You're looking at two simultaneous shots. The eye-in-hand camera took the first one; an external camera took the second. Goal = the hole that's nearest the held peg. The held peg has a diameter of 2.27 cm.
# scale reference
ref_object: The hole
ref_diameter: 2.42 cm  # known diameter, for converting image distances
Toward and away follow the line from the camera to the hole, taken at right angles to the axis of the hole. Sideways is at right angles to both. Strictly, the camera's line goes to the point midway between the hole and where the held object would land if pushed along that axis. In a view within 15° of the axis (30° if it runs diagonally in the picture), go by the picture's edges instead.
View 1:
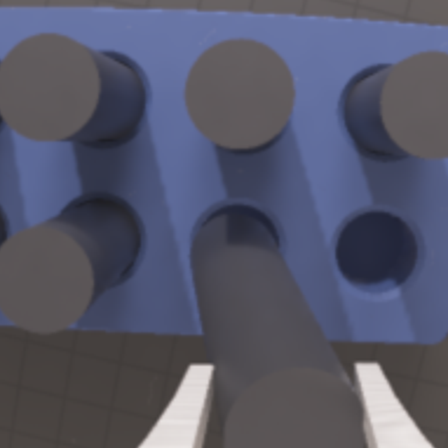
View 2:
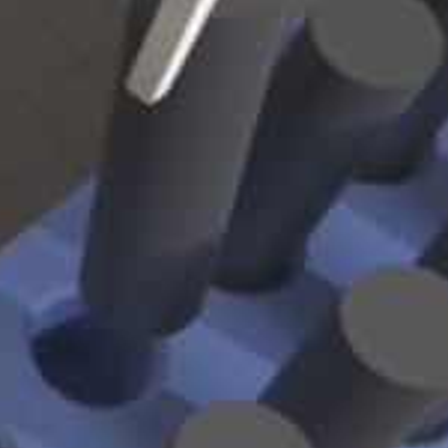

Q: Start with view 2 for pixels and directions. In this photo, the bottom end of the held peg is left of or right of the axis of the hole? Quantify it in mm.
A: 1 mm right
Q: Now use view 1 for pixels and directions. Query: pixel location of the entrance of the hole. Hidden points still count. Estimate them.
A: [237, 246]
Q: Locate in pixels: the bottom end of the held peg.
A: [232, 256]
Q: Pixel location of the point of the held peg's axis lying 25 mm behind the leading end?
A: [243, 286]
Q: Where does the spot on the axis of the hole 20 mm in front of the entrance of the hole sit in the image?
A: [236, 256]
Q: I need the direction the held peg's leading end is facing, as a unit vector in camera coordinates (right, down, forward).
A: [-0.19, -0.30, 0.94]
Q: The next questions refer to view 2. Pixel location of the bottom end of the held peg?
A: [141, 285]
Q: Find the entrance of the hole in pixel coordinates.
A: [96, 346]
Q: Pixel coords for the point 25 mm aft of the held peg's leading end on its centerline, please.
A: [158, 214]
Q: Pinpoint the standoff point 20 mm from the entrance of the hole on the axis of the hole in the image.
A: [128, 297]
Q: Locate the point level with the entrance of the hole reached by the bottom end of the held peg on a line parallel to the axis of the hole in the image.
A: [101, 346]
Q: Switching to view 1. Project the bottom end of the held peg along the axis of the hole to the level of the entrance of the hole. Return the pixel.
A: [235, 244]
